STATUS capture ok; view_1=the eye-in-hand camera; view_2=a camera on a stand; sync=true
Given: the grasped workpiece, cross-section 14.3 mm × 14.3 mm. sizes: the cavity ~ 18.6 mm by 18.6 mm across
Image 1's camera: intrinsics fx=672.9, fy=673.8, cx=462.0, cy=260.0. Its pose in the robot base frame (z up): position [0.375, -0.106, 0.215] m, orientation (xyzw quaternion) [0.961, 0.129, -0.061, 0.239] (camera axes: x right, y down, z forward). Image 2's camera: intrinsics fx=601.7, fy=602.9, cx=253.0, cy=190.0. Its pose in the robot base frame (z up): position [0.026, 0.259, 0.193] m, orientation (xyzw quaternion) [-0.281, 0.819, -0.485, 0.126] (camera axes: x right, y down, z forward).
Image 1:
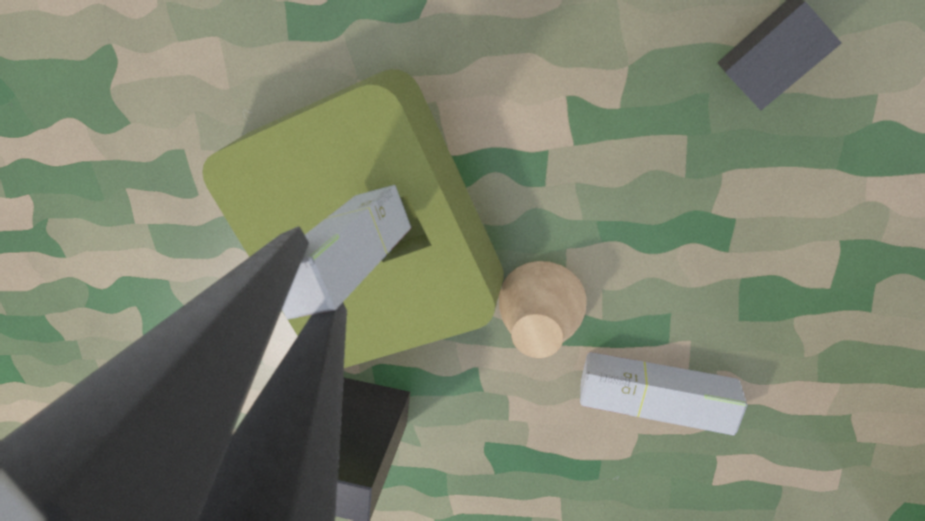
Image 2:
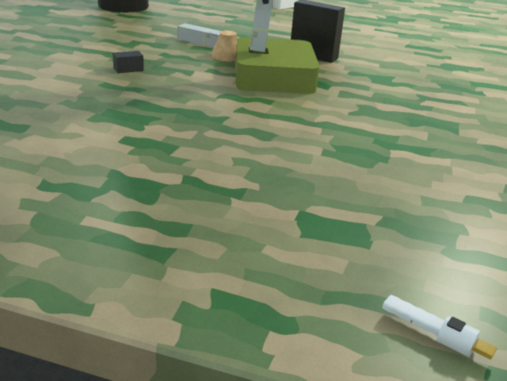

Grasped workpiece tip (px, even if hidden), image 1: (383, 210)
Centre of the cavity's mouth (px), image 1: (394, 229)
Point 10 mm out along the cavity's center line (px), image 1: (385, 242)
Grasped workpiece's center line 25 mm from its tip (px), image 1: (350, 241)
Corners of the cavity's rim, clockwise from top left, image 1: (356, 214), (406, 194), (431, 245), (382, 262)
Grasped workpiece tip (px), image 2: (257, 49)
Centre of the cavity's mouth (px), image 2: (258, 50)
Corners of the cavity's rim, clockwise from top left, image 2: (248, 47), (267, 48), (268, 54), (249, 53)
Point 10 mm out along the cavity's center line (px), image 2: (259, 40)
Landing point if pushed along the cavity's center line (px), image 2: (257, 53)
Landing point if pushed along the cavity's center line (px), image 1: (387, 206)
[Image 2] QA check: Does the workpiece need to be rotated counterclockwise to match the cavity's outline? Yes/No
Yes
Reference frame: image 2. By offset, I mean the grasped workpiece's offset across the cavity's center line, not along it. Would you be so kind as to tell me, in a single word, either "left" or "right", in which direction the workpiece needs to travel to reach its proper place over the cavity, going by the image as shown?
right
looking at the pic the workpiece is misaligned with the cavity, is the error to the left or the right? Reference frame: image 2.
to the left
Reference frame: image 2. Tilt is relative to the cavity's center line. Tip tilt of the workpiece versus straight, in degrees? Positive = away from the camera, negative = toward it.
+4°
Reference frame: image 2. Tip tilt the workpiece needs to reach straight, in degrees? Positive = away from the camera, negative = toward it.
-4°
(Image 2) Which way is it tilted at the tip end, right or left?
left
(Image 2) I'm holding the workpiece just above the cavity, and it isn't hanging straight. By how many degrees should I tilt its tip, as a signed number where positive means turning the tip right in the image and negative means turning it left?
4°
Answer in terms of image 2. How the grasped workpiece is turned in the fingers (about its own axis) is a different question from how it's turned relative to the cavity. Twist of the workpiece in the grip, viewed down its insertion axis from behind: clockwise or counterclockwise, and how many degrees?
Clockwise 5°
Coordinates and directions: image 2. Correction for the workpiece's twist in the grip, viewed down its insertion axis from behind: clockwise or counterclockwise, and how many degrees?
Counterclockwise 5°
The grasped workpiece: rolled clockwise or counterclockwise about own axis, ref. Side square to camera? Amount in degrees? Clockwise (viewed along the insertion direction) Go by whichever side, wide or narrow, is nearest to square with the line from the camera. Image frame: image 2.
Can't tell exactly from this view: somewhere between 20 deg clockwise and 11 deg counterclockwise. I'd look again from closer, or from another side.
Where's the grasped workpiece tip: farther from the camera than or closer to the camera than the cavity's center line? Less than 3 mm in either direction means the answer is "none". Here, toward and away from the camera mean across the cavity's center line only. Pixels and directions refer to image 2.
Closer
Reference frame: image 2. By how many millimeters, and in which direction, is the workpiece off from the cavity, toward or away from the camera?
8.1 mm toward the camera
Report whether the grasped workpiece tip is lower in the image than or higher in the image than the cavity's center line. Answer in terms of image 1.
Higher
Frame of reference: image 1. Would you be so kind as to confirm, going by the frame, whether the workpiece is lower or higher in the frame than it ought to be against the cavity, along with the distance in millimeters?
Higher, 8.0 mm
